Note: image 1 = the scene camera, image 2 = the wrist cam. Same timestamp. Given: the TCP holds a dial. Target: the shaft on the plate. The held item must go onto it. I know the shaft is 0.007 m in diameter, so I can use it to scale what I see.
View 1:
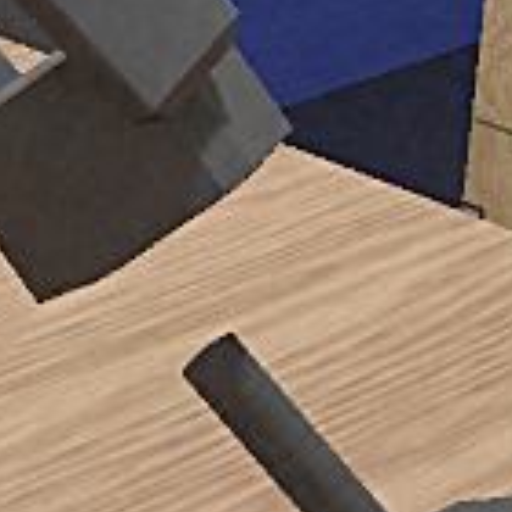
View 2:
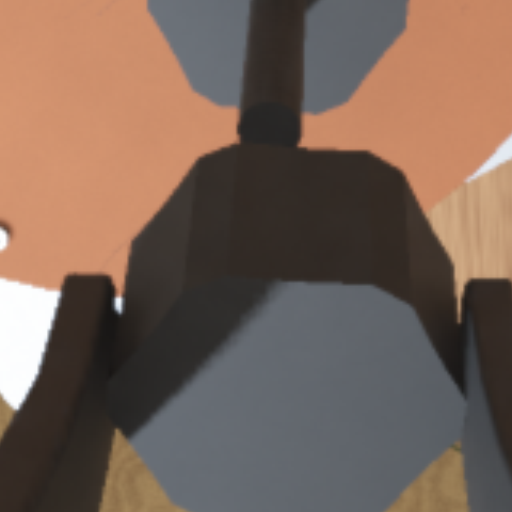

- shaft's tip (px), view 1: (208,354)
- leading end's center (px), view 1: (163,216)
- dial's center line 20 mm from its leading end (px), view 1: (57,66)
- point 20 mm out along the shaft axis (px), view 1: (86,213)
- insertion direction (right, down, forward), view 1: [0.66, 0.75, 0.08]
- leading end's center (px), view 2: (291,266)
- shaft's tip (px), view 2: (269,130)
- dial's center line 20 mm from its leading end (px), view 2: (287,403)
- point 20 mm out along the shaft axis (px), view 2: (263,227)
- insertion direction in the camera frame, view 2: [-0.02, -0.45, 0.89]
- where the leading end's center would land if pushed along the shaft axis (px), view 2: (294,202)
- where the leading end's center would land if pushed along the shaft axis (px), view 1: (241,306)
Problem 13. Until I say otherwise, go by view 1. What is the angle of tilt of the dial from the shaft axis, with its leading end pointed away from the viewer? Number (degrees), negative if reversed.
-3
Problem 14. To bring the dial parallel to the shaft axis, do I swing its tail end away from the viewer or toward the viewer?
toward
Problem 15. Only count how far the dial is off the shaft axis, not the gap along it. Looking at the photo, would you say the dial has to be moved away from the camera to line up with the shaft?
No
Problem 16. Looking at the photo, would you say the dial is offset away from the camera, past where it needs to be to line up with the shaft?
Yes
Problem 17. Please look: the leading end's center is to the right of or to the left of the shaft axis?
right
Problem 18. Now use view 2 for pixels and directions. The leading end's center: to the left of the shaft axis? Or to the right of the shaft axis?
right
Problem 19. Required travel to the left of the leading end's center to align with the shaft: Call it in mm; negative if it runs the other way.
3.0
